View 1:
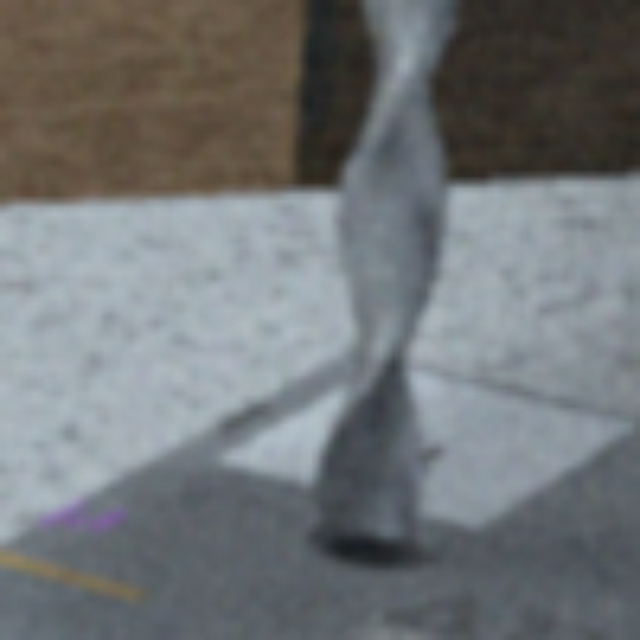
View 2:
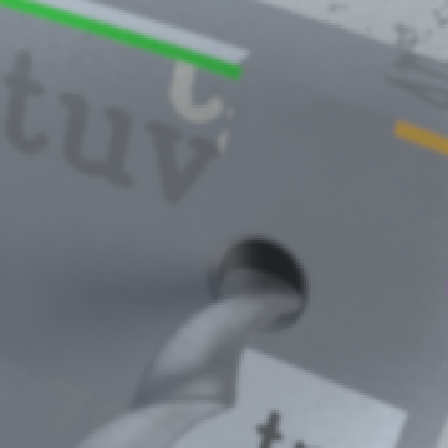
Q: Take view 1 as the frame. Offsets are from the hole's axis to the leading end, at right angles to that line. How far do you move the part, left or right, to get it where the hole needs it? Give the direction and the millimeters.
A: 1.1 mm right
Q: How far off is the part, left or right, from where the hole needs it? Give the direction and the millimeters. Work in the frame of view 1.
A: 1.1 mm left
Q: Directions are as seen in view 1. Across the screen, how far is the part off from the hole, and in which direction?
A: 1.1 mm to the left
